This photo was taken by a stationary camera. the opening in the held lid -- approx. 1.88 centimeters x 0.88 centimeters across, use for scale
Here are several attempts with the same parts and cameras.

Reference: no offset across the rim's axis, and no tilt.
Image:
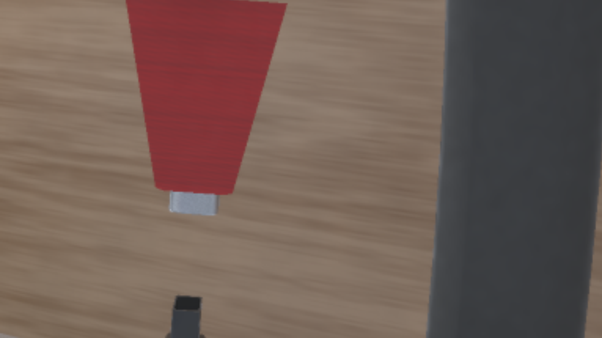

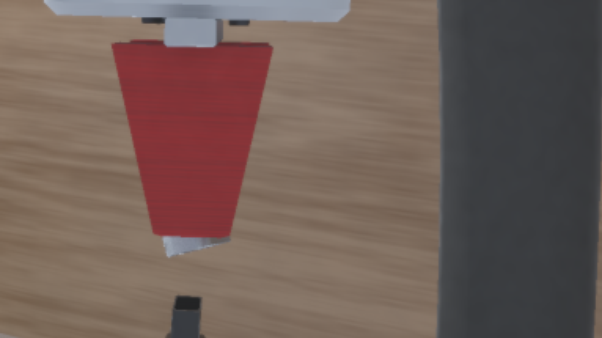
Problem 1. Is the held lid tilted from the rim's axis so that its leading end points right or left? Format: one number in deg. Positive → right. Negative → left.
18
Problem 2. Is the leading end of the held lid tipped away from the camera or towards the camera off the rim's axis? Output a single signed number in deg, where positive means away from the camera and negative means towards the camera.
-11
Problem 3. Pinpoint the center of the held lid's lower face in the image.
(199, 249)
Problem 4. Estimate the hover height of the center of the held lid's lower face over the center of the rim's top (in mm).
14
